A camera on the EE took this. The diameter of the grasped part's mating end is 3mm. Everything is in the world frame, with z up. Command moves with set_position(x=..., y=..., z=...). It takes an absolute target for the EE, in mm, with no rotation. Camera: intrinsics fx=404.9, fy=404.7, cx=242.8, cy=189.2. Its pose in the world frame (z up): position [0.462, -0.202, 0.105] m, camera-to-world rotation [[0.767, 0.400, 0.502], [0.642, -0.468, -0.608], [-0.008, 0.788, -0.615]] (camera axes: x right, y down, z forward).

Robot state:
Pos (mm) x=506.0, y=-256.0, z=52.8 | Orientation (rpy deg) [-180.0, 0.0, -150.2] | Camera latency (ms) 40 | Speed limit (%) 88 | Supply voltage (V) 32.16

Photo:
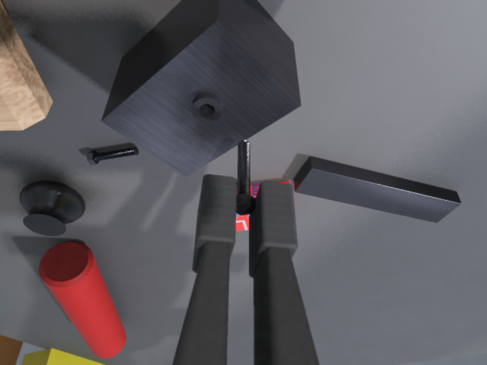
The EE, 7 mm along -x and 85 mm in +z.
set_position(x=499.0, y=-256.0, z=137.8)

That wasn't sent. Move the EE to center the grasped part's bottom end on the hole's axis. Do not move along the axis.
set_position(x=496.5, y=-258.7, z=52.8)
